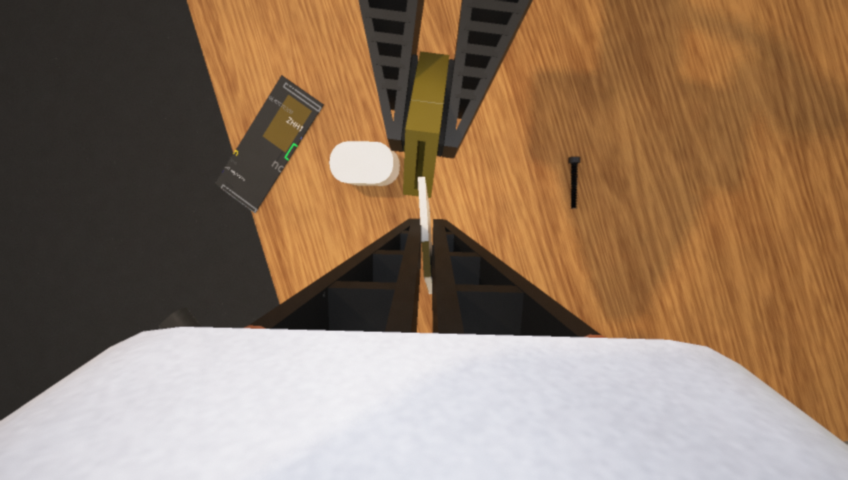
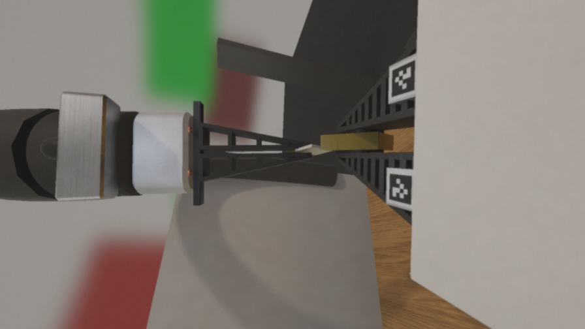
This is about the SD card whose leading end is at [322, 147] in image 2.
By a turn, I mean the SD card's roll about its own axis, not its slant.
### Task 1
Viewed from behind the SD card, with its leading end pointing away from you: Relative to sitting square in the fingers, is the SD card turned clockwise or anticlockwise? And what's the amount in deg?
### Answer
anticlockwise, 4 degrees

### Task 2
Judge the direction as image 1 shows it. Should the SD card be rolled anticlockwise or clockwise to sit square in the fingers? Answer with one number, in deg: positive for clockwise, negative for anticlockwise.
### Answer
4

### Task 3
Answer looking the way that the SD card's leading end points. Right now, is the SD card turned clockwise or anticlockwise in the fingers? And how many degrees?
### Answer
anticlockwise, 4 degrees
